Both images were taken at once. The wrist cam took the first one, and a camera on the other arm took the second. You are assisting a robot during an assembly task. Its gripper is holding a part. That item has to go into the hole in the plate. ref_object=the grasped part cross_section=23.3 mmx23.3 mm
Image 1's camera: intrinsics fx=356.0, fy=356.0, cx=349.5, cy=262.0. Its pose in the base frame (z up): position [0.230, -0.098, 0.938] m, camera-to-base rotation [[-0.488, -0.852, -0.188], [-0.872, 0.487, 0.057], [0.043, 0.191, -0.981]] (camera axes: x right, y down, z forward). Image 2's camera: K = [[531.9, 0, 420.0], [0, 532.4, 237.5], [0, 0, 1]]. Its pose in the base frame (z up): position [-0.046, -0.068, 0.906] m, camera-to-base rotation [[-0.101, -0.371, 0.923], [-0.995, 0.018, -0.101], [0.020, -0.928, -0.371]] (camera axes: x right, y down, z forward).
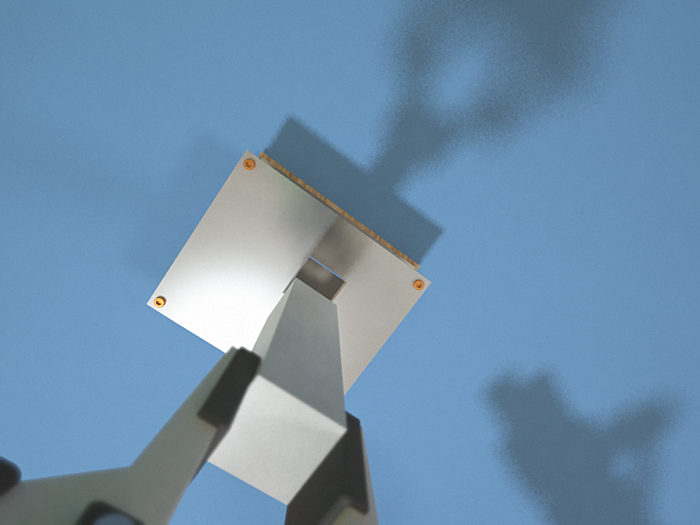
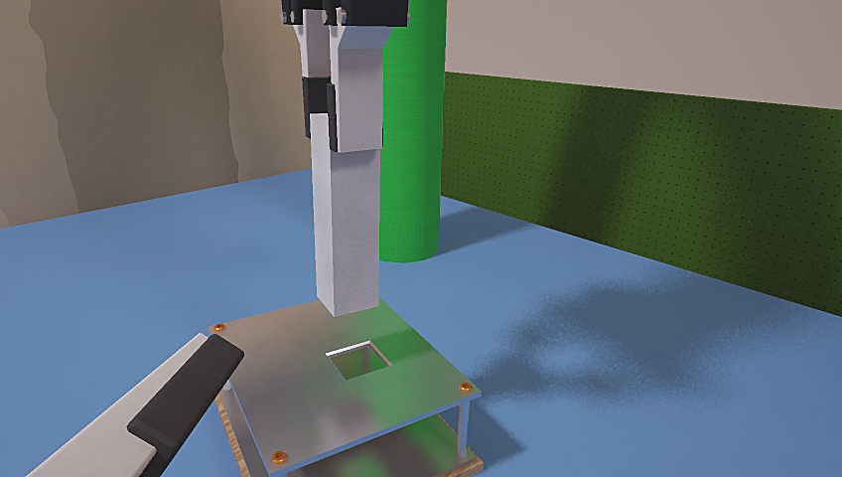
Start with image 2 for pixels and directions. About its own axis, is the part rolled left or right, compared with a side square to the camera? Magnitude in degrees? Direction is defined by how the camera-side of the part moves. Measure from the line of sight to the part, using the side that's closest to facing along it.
right, 23°
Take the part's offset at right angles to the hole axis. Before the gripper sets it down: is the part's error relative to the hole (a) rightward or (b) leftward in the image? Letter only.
b
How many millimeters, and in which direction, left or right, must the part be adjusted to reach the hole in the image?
5 mm, right
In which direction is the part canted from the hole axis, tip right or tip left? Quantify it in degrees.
left, 1°
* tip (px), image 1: x=302, y=310
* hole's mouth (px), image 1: x=314, y=287
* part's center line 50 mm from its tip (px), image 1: x=291, y=359
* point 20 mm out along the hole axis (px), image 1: x=312, y=297
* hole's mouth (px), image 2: x=358, y=359
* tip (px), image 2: x=347, y=301
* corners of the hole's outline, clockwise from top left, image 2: x=327, y=354, x=369, y=341, x=389, y=364, x=346, y=378
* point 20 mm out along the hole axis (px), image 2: x=357, y=326
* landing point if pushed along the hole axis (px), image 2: x=349, y=359
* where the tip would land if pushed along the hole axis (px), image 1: x=307, y=291
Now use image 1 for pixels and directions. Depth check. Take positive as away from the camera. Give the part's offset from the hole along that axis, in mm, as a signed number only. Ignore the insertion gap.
+3
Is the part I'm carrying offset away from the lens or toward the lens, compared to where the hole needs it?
It's offset away from the lens.
